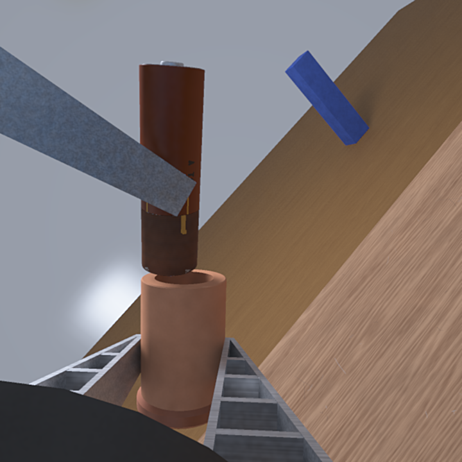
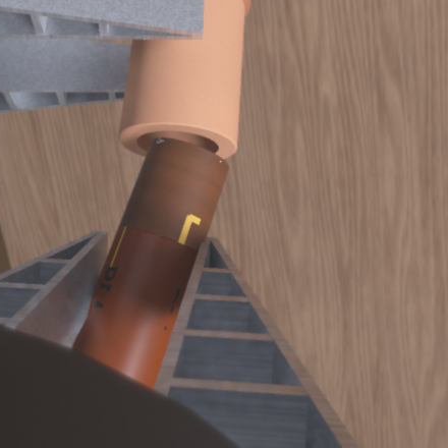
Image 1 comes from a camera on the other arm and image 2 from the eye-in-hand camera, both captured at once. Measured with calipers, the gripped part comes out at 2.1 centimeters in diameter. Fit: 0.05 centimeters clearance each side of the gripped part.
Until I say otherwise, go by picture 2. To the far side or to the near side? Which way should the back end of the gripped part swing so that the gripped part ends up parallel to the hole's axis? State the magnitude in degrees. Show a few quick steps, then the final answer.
If it were straight, the gripped part would be seen about 72° from end-on
It's seen about 75° from end-on
Its back end leans 75 - 72 = 3° to the far side, so its tip points to the near side
Answer: 3° to the near side
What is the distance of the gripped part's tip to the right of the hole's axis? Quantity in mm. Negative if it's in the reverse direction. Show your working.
Tip at [190, 154], hole at [177, 145]
Gap along the axis ≈ 4.1 mm
Pushed straight in, it lands at [192, 139]
Its miss has a component of 13.6 px right
Scale that way ≈ 3.82 px/mm
Offset = 13.6 / 3.82 = 3.6 mm
Answer: 3.6
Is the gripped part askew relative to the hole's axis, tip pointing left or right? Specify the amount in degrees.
14° right
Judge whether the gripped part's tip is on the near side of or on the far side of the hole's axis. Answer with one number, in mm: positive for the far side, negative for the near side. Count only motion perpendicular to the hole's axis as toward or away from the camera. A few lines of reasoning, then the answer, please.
Picture 2: tip at [190, 154], hole at [177, 145]
Picture 1: tip at [169, 264], hole at [184, 277]
Let g be the gap along the axis, d the offset away from picture 2's camera, and s the offset to the right in picture 2
s ≈ 3.6 mm
In picture 2 it looks 1.9 mm out along the axis: 0.95 g + 0.32 d = 1.9
In picture 1 it looks -5.6 mm across the axis (right is positive): 0.99 d + 0.14 s = -5.6
Solving: g = 4.1 mm, d = -6.2 mm
Answer: -6.2
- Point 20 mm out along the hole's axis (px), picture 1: [185, 224]
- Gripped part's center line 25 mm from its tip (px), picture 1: [170, 201]
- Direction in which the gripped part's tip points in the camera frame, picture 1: [-0.07, 0.94, 0.34]
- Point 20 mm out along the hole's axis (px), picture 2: [170, 220]
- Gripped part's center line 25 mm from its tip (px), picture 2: [156, 249]
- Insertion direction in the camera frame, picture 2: [0.06, -0.90, 0.42]
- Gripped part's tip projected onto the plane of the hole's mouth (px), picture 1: [169, 274]
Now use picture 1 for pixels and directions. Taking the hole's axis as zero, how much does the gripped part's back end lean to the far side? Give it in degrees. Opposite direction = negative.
-14
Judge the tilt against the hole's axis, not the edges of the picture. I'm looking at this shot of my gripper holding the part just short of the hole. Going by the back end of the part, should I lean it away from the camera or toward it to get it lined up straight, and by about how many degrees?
Away from the camera, 14°
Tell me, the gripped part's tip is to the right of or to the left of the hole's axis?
Left
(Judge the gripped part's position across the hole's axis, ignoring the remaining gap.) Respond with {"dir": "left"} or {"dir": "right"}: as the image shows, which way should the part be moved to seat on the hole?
{"dir": "right"}
